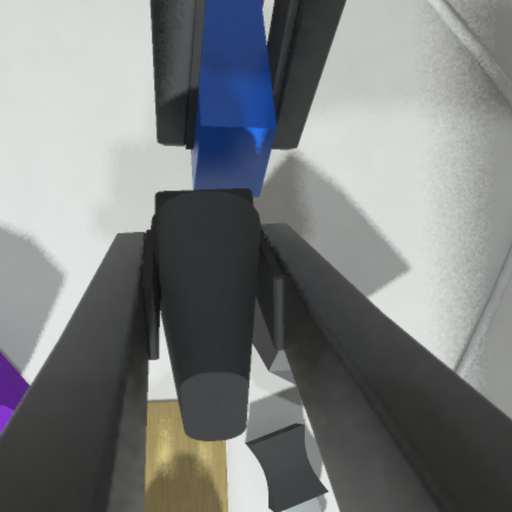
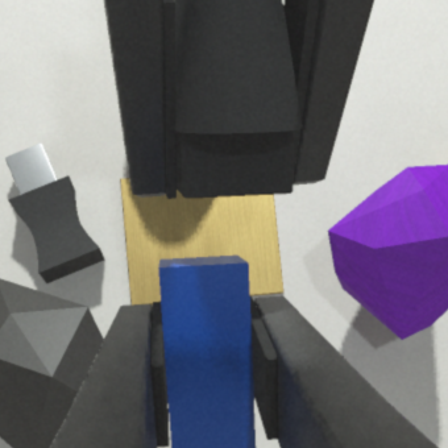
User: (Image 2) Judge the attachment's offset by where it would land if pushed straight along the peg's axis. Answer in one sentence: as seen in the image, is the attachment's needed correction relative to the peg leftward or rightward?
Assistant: Its needed correction is leftward.
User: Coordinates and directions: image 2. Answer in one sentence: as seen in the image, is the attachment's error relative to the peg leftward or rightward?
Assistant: Its error is rightward.
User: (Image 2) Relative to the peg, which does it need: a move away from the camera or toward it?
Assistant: toward
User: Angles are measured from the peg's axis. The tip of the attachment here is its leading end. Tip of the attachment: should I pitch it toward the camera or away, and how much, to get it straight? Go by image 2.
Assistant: Toward, 8°
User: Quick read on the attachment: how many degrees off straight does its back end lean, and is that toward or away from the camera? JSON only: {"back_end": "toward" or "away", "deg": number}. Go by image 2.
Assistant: {"back_end": "toward", "deg": 8}
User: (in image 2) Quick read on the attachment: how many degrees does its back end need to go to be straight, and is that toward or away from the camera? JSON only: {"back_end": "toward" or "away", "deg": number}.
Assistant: {"back_end": "away", "deg": 8}
